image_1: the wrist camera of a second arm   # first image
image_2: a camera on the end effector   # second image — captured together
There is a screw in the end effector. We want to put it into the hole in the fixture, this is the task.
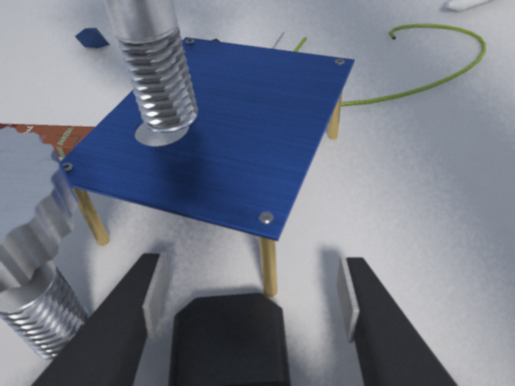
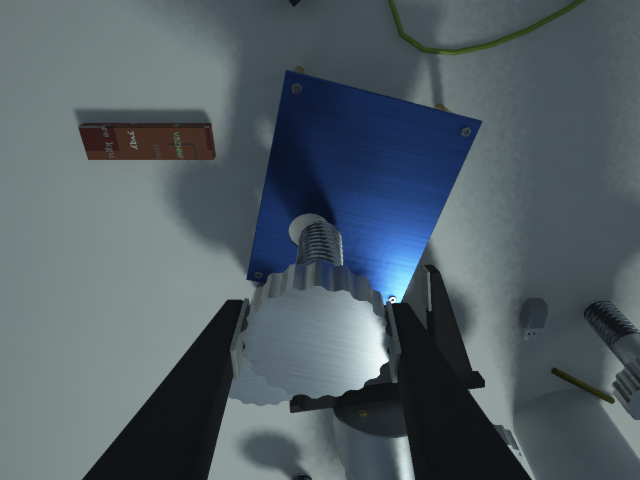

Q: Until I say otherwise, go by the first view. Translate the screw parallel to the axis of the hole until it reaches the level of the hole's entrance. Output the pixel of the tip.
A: (174, 129)

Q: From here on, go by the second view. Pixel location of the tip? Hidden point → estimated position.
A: (320, 239)

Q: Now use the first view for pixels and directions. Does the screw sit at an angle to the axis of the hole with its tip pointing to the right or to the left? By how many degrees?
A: Right, 1.4 deg

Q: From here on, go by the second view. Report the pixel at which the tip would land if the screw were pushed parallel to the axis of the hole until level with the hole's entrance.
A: (320, 233)

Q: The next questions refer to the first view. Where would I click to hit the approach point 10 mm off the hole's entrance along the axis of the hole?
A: (155, 105)

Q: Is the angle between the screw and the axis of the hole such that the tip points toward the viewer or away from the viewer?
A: Toward

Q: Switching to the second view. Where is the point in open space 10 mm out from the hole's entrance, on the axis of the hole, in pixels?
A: (309, 243)

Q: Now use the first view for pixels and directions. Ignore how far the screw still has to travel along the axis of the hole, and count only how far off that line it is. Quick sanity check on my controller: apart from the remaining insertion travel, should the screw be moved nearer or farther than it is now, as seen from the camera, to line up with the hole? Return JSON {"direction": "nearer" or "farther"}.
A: {"direction": "farther"}

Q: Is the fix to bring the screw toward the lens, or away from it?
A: Away from the lens, 2.4 mm.

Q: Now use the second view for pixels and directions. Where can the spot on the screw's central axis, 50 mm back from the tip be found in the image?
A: (317, 308)

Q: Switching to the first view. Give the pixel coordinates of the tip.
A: (171, 117)

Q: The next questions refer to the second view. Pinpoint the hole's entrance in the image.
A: (309, 232)

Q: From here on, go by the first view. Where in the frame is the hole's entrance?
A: (161, 128)

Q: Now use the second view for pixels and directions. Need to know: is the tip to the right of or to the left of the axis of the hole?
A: Right

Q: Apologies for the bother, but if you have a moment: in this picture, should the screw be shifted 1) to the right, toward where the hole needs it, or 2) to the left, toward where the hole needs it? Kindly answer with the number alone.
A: 2
